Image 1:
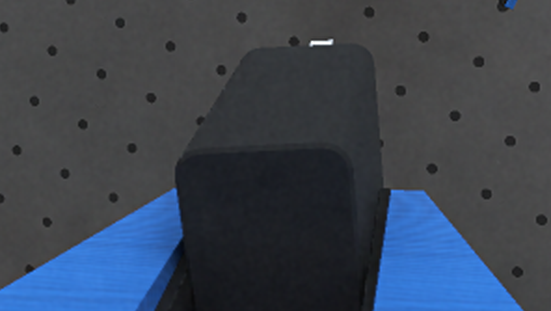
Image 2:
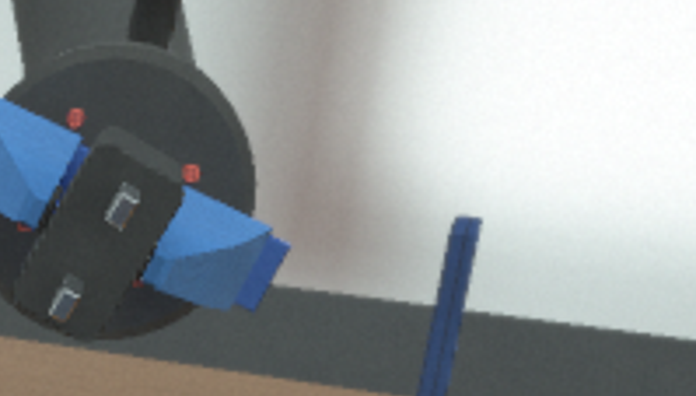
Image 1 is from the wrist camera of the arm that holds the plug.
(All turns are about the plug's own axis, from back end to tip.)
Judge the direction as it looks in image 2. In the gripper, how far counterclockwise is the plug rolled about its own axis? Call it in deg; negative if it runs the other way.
-5
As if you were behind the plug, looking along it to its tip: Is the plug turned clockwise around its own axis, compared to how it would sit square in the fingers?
No
